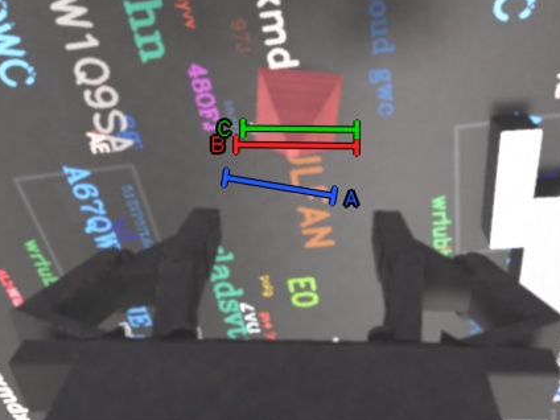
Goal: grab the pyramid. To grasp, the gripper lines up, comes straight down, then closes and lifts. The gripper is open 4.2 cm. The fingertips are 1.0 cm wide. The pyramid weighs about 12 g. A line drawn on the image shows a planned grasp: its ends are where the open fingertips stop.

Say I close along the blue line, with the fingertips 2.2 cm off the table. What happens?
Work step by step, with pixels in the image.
Open fingertips: (225, 177) and (333, 195)
Way in: clear.
Between the pads: nothing. They close 1.1 cm to the side of it.
Answer: The fingers miss it, and close on air.
